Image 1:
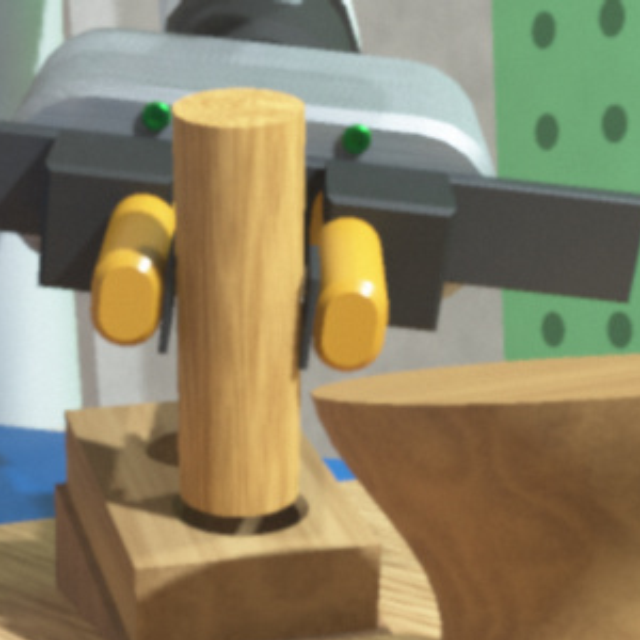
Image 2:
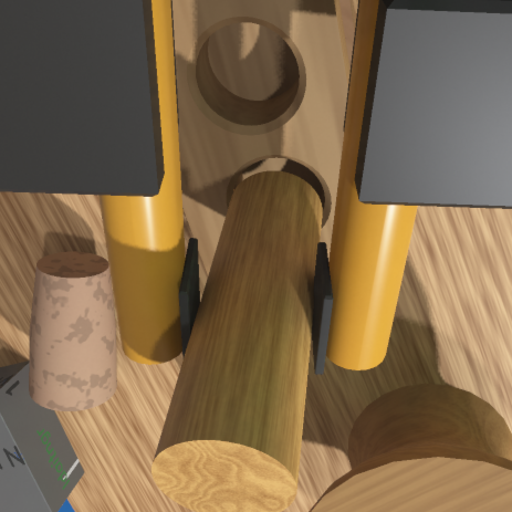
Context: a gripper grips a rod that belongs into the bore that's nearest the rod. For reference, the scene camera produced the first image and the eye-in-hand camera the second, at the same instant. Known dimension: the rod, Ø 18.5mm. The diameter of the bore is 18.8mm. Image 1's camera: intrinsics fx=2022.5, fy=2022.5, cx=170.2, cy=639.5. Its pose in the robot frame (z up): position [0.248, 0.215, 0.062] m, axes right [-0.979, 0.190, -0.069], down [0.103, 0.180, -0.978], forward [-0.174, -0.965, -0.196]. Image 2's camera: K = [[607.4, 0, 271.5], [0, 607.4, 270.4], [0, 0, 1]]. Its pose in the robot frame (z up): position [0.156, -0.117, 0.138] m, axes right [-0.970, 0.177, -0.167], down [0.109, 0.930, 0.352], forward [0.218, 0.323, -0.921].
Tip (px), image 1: (239, 489)
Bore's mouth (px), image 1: (239, 506)
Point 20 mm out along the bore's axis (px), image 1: (241, 385)
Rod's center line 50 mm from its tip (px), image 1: (238, 173)
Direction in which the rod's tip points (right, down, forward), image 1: [0.02, 0.86, 0.52]
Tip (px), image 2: (276, 210)
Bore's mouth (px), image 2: (278, 202)
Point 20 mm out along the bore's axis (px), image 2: (267, 262)
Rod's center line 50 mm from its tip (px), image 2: (235, 420)
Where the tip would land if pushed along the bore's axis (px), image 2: (277, 202)
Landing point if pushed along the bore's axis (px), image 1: (238, 506)
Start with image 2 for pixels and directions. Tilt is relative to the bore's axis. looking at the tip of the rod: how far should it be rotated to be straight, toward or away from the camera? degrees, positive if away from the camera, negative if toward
+3°
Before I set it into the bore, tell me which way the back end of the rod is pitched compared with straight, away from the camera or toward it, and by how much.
Away from the camera by 3°
